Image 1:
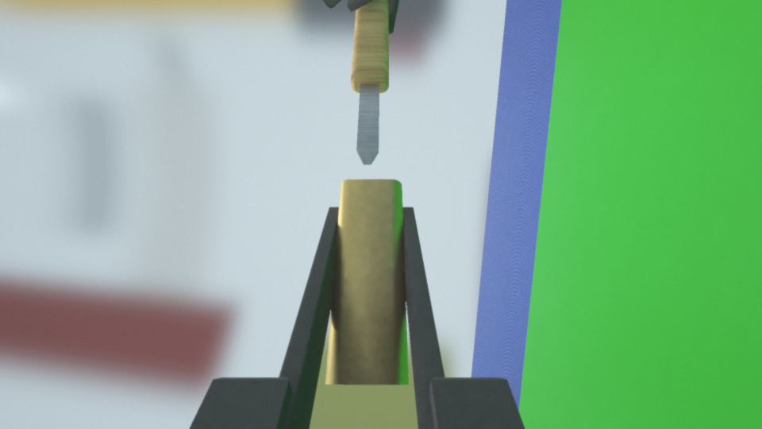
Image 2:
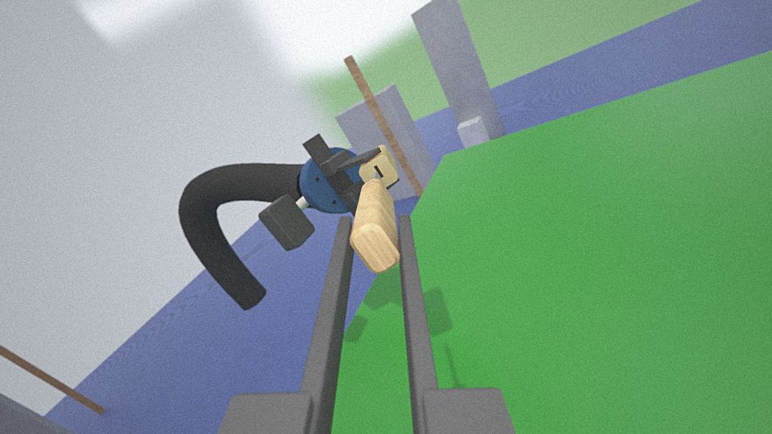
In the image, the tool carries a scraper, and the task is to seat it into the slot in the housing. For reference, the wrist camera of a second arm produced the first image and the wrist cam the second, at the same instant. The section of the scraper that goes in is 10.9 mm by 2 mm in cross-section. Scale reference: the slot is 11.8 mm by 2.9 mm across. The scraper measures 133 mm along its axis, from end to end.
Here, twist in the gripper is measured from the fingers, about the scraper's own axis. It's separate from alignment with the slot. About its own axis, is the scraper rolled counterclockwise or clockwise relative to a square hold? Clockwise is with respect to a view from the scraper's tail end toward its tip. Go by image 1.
Counterclockwise
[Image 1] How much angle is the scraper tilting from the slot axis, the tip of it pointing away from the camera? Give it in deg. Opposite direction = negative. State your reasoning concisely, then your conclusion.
Tip at [367, 164]
50 mm back along its center line: [369, 91]
If it were straight, that would be at [369, 91]
The difference has a component of 0.1 px towards the camera
At about 1.48 px/mm, that's 0.1 / 1.48 = 0.1 mm
Its tail end leans asin(0.1 / 50) = 0° that way
Final answer: 0
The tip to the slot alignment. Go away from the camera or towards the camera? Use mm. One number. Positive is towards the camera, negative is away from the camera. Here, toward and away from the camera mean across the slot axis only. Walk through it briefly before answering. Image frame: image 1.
Tip at [367, 164], slot at [367, 198]
Gap along the axis ≈ 19.3 mm
Pushed straight in, it lands at [366, 199]
Its miss has a component of 0.6 px away from the camera
Scale that way ≈ 1.14 px/mm
Offset = 0.6 / 1.14 = 0.5 mm
Final answer: 0.5
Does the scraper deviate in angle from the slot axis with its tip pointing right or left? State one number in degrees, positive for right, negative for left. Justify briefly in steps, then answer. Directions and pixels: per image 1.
Tip at [367, 164]
50 mm back along its center line: [369, 91]
If it were straight, that would be at [369, 91]
The difference has a component of 0.3 px right
At about 1.8 px/mm, that's 0.3 / 1.8 = 0.2 mm
Its tail end leans asin(0.2 / 50) = 0° that way
Final answer: 0
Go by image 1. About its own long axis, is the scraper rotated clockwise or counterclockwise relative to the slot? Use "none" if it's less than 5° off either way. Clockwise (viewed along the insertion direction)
none
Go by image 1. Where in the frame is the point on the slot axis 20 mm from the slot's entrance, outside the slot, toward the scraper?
[368, 162]
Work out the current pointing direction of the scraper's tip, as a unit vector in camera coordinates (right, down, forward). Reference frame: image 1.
[-0.01, 0.88, -0.47]
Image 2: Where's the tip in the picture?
[378, 175]
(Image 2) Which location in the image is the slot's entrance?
[378, 171]
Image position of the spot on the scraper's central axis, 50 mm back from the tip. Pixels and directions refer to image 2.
[377, 193]
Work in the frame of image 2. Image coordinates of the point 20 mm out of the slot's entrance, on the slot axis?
[378, 176]
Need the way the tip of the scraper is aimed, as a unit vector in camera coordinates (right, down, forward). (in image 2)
[-0.01, -0.35, 0.94]
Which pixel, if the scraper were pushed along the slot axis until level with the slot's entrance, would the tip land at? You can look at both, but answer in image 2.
[378, 170]
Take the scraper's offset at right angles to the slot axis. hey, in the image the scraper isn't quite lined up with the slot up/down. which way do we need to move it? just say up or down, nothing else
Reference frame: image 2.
down
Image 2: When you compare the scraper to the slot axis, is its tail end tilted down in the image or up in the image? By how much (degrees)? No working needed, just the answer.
0°
